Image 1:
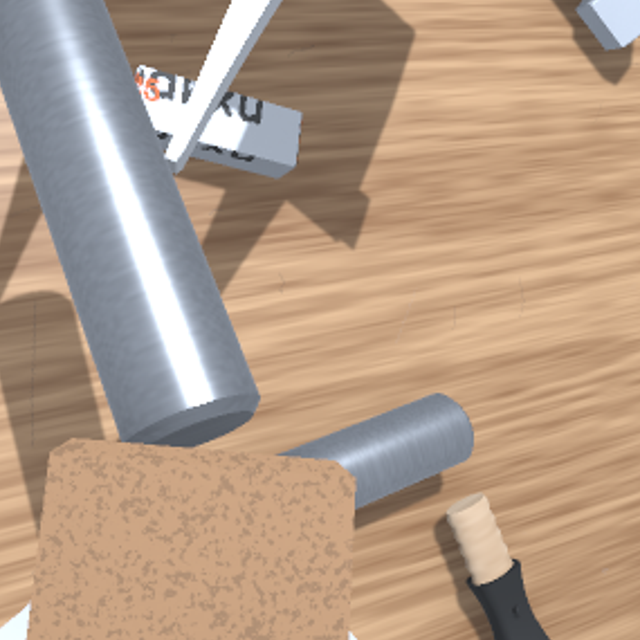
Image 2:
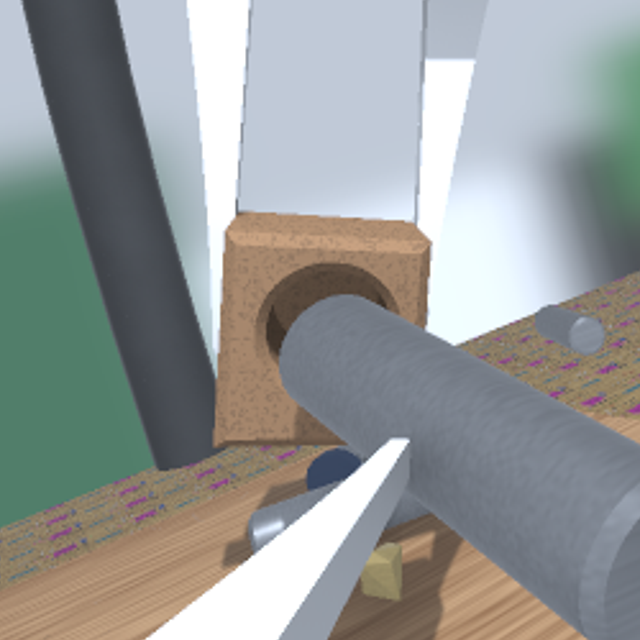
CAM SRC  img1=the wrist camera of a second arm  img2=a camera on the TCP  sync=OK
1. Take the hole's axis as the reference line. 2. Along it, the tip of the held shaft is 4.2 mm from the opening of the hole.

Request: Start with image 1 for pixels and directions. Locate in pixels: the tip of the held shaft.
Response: (197, 435)
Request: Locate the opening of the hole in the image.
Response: (198, 460)
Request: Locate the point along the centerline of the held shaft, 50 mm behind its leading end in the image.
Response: (99, 170)
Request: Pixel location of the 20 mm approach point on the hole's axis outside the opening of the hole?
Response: (209, 335)
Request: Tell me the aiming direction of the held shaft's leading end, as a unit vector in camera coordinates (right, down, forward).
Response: [0.34, 0.91, -0.24]
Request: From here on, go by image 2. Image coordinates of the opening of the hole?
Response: (330, 332)
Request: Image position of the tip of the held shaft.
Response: (332, 350)
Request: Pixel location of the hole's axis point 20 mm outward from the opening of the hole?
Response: (332, 359)
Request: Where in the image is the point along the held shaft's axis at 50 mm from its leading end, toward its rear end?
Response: (484, 450)
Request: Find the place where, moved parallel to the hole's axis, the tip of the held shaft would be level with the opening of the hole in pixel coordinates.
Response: (332, 344)
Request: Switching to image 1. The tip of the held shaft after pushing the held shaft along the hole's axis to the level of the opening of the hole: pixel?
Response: (194, 461)
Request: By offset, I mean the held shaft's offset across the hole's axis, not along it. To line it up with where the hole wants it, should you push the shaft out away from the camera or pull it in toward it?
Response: Pull in
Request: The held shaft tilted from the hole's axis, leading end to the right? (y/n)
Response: yes
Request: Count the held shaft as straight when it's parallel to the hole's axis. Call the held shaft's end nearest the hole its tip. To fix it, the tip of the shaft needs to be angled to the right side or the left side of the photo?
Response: It needs to be angled to the left side.
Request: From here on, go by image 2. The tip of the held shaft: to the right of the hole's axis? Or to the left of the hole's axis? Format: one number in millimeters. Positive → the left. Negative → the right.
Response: 0
